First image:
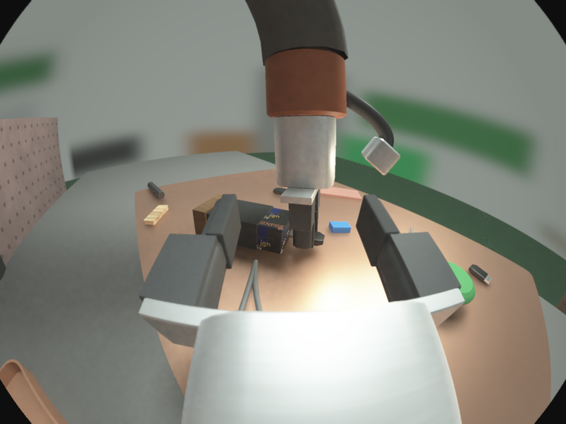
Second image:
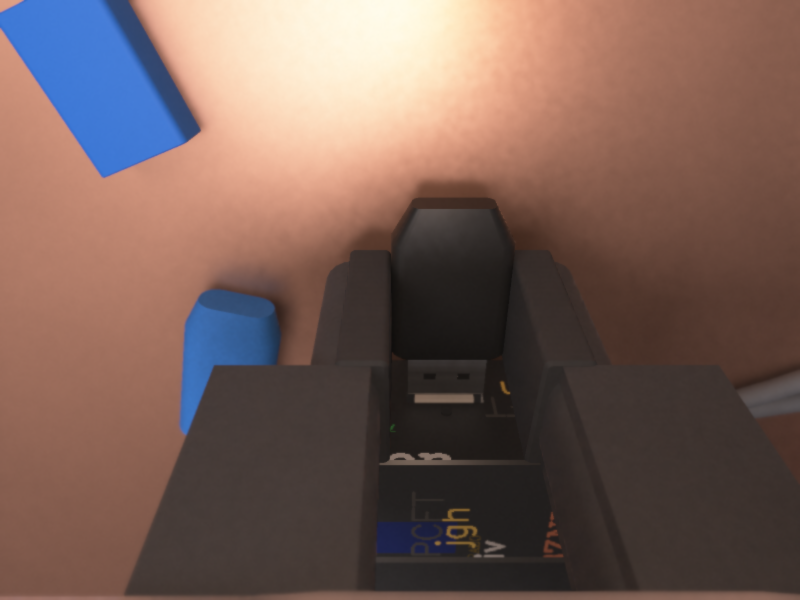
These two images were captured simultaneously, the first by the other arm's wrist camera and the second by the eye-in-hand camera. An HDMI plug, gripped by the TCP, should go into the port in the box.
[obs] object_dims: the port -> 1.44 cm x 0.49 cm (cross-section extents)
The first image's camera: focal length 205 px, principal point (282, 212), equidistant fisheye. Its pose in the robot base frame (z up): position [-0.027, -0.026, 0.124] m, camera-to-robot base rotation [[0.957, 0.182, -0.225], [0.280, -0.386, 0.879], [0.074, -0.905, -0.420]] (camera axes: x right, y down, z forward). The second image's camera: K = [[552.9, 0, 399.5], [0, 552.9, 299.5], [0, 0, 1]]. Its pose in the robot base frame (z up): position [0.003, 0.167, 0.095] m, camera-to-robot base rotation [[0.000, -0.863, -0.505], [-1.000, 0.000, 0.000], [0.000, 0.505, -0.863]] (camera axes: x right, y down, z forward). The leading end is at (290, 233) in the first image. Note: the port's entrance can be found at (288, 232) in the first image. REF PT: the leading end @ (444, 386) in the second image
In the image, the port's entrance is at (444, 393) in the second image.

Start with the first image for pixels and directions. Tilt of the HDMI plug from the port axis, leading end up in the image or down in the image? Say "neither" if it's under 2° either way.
neither
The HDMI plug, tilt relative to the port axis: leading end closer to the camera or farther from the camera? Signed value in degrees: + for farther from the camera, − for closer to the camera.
0.0
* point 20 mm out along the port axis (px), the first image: (306, 236)
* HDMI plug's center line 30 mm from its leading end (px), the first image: (317, 238)
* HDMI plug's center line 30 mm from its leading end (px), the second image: (452, 241)
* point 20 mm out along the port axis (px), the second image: (448, 303)
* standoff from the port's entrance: 1.6 mm
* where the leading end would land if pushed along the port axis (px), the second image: (444, 393)
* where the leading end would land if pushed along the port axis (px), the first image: (288, 232)
